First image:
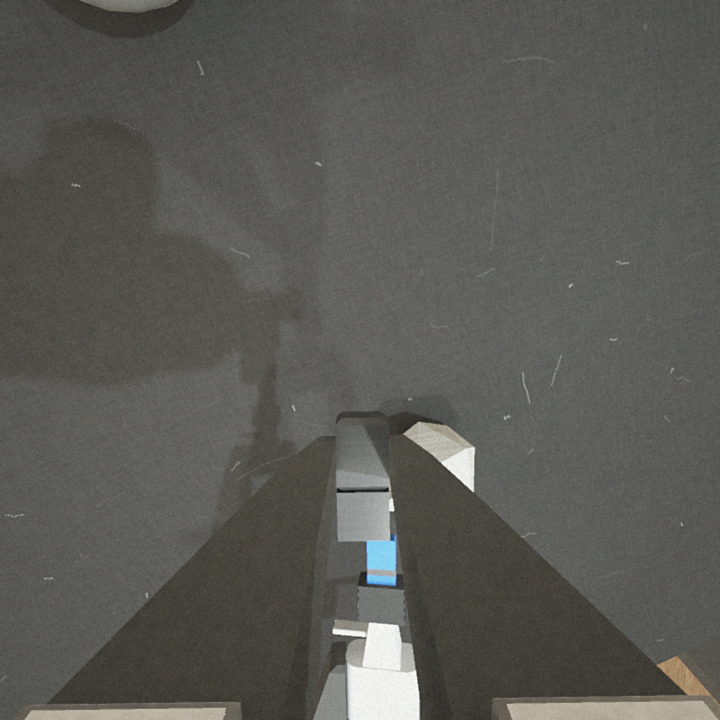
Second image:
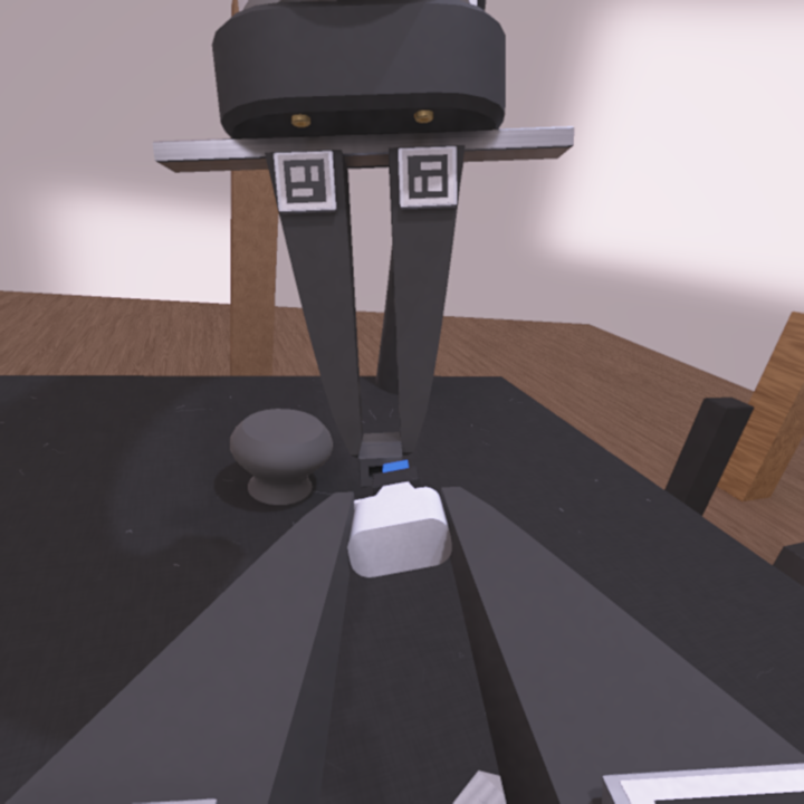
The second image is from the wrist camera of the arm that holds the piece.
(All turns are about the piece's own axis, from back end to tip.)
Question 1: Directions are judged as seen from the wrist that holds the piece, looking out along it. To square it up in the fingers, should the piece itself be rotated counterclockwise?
No
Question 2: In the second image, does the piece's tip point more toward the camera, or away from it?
Away
